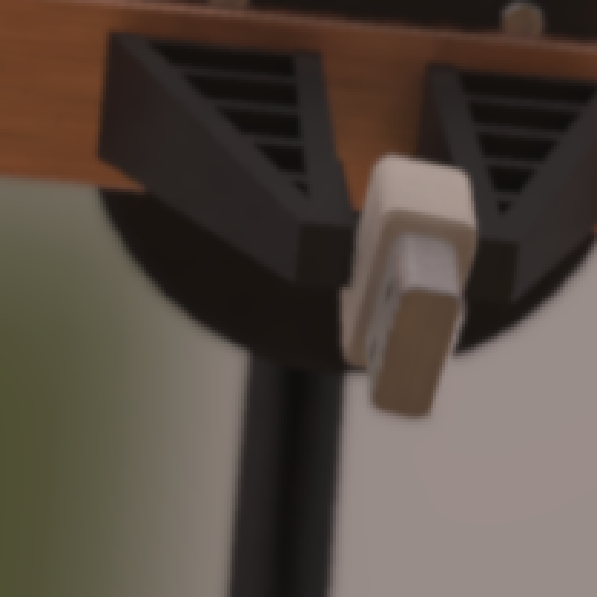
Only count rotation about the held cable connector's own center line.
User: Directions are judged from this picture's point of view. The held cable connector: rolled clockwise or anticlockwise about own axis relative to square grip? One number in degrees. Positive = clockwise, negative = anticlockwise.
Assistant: 7
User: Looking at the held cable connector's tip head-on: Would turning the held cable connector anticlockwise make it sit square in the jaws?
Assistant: Yes
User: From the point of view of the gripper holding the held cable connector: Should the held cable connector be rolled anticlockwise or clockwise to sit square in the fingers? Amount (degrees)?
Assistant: 7 degrees clockwise
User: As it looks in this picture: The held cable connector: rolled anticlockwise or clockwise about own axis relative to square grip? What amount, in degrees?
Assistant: 7 degrees clockwise
